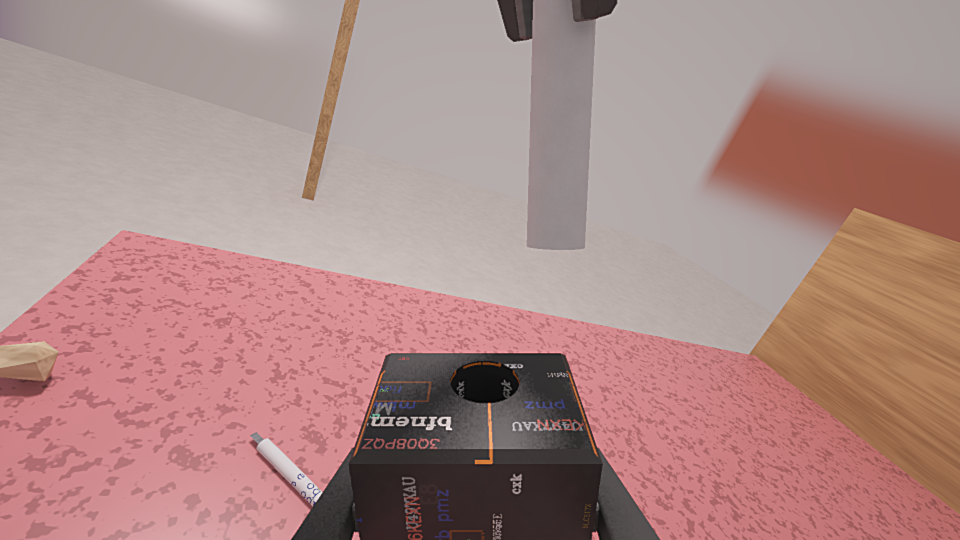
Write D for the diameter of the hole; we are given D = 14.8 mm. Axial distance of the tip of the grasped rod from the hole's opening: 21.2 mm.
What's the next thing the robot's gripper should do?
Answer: Tilt the grasped rod's tail end 13.3° toward the camera, pivoting on its tip. Shift the grasped rod 15 mm left and 28 mm toward the camera. Then slide it straight in.
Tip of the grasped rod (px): [555, 246]
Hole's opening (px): [484, 380]
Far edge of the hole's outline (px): [488, 360]
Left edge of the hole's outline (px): [450, 378]
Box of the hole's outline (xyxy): [450, 360, 519, 403]
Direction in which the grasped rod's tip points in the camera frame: [-0.01, 0.99, 0.15]
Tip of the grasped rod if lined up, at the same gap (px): [485, 290]
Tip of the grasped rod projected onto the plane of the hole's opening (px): [549, 321]
